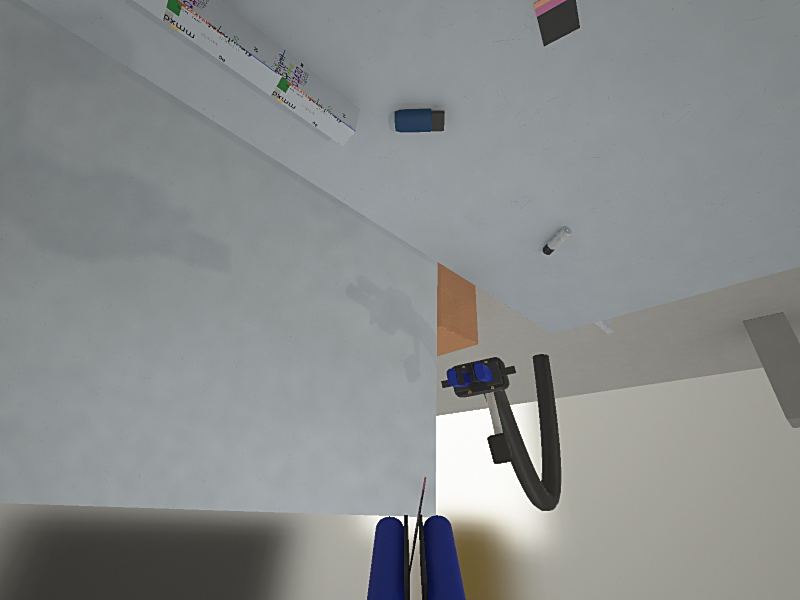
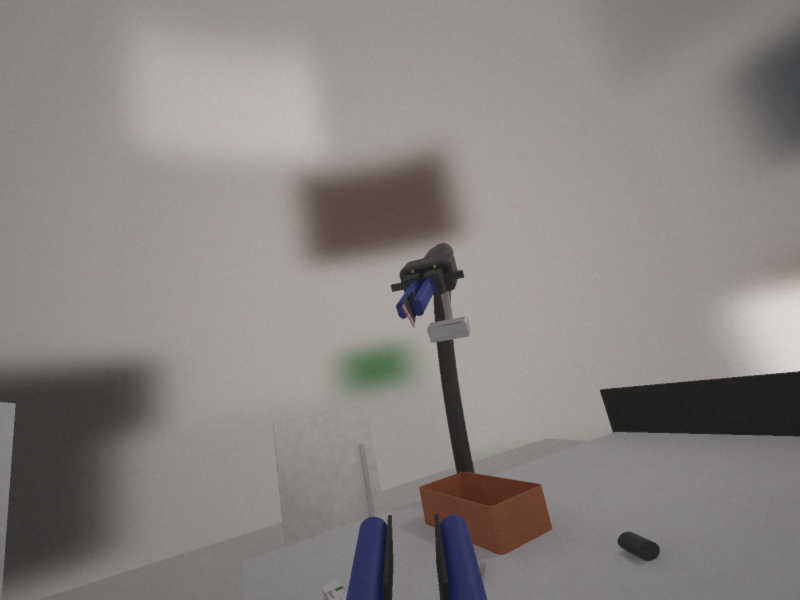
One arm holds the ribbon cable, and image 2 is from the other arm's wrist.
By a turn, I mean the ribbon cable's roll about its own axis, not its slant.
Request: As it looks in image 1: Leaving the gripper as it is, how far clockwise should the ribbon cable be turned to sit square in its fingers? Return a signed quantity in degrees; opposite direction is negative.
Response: -11

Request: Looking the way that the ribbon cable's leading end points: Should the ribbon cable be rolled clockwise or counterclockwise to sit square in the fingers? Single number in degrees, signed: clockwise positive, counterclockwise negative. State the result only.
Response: -11

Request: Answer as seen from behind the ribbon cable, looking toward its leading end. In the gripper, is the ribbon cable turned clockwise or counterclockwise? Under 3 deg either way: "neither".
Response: Clockwise

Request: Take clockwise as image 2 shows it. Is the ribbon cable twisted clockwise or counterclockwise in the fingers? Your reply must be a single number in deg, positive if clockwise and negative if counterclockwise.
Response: -11
